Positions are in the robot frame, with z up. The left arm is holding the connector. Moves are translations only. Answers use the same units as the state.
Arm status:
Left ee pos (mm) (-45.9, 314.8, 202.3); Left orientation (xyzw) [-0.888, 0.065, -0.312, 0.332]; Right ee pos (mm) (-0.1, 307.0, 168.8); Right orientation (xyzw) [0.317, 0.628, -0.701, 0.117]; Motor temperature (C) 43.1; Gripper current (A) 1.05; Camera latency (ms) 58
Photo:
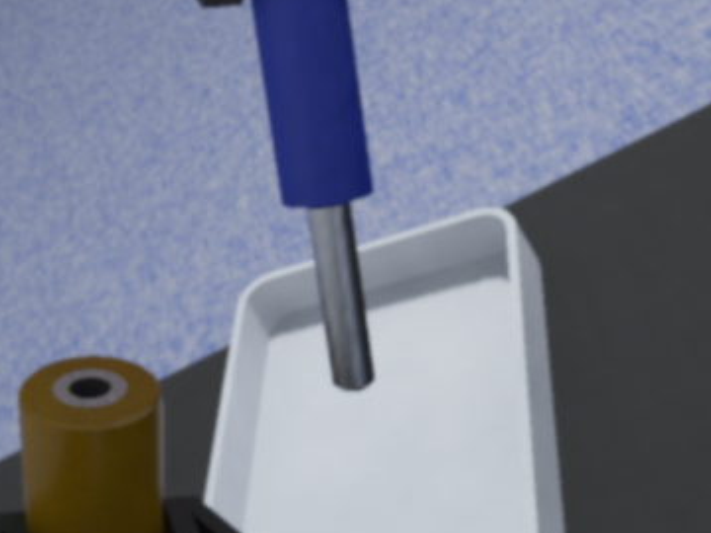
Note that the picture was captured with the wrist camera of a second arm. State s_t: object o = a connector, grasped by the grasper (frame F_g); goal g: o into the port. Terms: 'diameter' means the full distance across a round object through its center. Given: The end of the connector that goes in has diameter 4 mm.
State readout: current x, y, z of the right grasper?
(-0.1, 307.0, 168.8)
